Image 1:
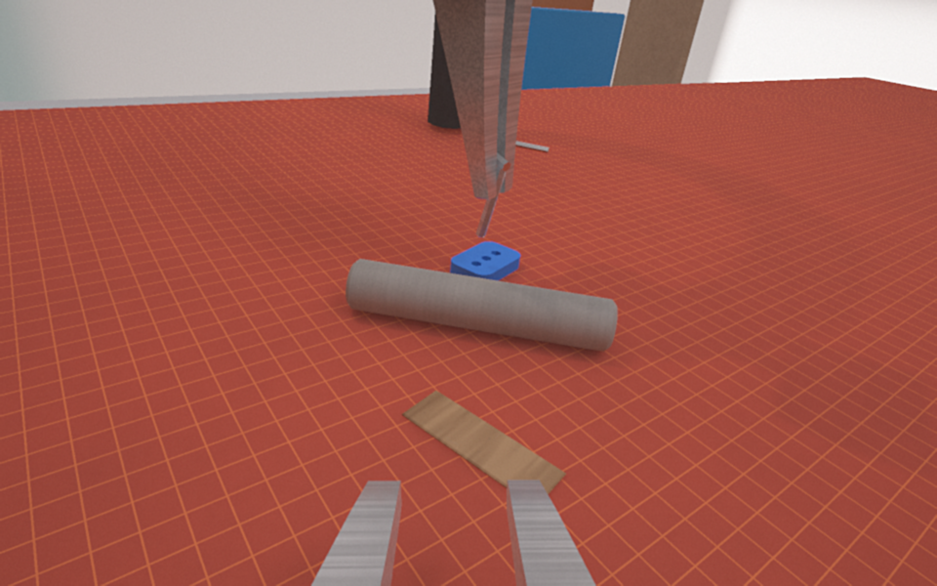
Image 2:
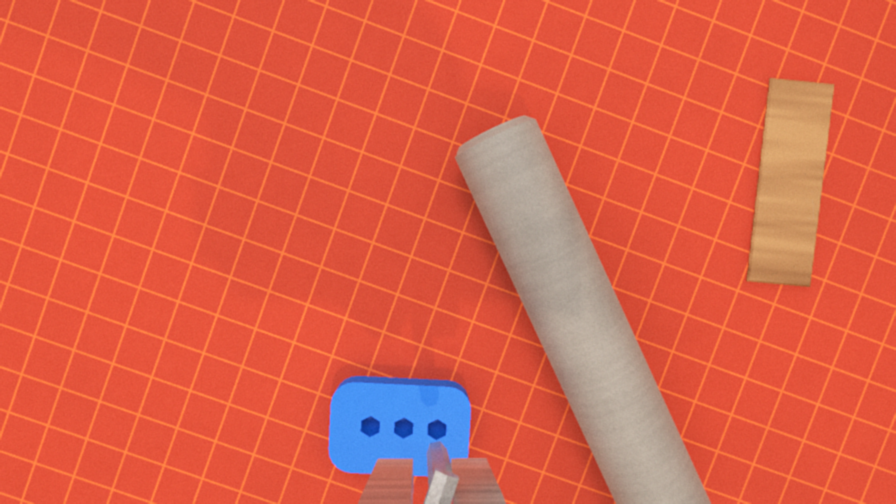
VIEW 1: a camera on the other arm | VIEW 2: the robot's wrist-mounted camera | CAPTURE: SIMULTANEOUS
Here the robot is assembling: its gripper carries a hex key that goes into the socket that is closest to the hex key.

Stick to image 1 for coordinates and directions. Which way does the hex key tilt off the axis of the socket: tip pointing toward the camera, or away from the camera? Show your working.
If it were straight, the hex key would be seen about 66° from end-on
It's seen about 59° from end-on
Its back end leans 66 - 59 = 7° toward the camera, so its tip points away from the camera
So: away

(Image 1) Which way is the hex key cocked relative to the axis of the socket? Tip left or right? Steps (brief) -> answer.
Tip at (480, 235)
30 mm back along its center line: (497, 183)
If it were straight, that would be at (487, 178)
The difference has a component of 10.4 px right
At about 2.09 px/mm, that's 10.4 / 2.09 = 5.0 mm
Its back end leans asin(5.0 / 30) = 10° that way, so its tip points left
So: left

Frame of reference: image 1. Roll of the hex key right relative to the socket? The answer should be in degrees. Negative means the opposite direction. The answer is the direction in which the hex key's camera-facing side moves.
-16

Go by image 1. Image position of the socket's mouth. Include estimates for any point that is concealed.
(476, 263)

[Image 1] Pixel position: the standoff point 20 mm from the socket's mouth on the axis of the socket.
(480, 228)

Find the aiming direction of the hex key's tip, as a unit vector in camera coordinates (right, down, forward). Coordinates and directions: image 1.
[-0.25, 0.76, 0.60]

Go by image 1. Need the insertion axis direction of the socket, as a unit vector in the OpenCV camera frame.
[-0.10, 0.86, 0.50]

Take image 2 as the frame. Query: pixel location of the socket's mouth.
(436, 429)

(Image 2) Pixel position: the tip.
(436, 450)

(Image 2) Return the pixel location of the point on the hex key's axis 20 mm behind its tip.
(439, 466)

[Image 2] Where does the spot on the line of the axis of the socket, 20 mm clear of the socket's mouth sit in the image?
(437, 457)

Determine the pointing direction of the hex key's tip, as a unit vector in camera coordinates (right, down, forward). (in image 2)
[-0.04, 0.16, 0.99]

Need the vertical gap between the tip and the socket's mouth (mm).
16.4 mm

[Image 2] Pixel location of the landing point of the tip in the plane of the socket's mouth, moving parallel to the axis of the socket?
(436, 428)

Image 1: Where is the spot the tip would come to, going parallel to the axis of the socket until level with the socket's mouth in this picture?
(476, 263)
